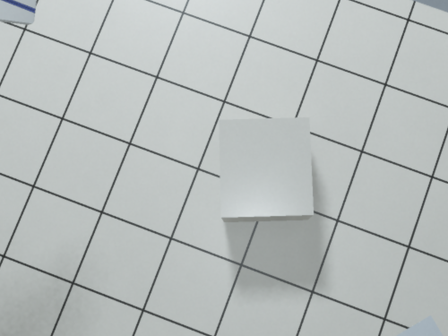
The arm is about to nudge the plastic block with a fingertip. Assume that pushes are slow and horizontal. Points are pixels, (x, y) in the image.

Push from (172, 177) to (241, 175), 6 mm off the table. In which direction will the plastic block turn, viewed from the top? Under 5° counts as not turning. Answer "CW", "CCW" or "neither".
neither
